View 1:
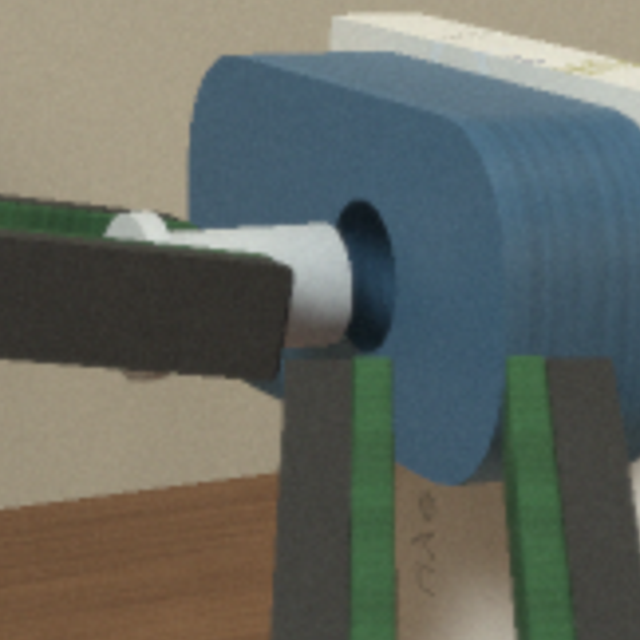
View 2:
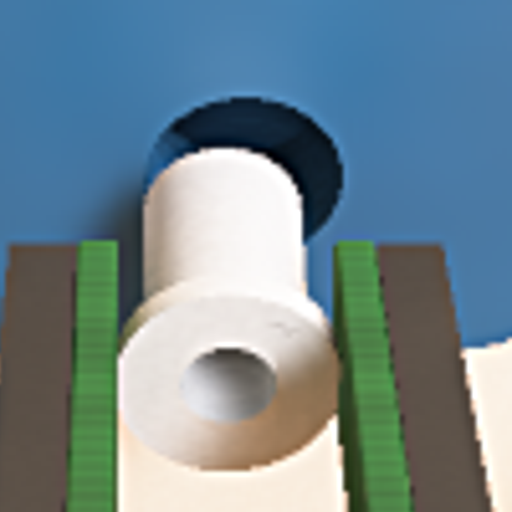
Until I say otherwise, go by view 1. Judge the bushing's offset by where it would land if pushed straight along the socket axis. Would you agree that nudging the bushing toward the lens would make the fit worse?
No
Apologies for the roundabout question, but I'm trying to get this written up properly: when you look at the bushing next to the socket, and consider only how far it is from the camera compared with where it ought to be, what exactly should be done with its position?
Move it closer to the camera
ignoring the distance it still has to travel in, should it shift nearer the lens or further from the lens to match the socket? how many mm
nearer the lens, 1.5 mm
